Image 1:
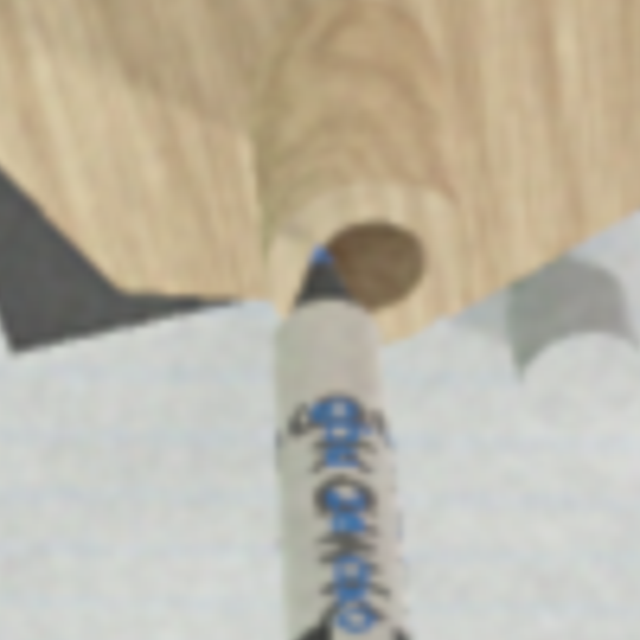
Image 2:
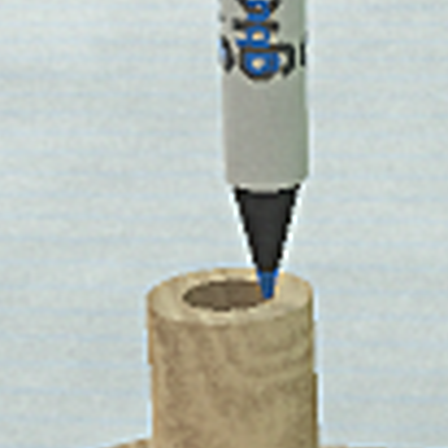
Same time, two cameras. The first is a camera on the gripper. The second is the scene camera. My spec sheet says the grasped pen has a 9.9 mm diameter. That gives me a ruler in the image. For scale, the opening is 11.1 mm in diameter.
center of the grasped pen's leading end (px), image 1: (318, 249)
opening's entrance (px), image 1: (368, 268)
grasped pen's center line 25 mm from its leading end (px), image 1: (331, 412)
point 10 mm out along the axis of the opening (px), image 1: (378, 336)
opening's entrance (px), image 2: (228, 295)
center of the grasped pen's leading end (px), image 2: (267, 297)
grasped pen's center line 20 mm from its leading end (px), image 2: (265, 137)
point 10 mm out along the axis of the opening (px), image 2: (224, 214)
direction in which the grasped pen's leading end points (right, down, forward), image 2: [0.03, 0.88, 0.48]
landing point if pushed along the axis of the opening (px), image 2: (267, 303)
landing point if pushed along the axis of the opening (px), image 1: (318, 244)
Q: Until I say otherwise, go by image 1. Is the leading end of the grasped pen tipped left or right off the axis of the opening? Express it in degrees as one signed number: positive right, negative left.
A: 1
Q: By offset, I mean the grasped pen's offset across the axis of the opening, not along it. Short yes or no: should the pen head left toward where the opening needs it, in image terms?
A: No
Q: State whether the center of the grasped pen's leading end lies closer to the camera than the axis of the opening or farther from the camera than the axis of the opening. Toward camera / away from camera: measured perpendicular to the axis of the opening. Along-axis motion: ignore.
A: closer
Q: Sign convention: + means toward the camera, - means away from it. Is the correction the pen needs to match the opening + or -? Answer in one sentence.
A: The correction is -.
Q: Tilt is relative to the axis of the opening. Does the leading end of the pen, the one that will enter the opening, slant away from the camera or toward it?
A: away
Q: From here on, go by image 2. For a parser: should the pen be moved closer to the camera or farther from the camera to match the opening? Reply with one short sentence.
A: It should be moved farther from the camera.
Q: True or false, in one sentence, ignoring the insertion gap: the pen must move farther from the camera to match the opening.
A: True, it must move farther from the camera.
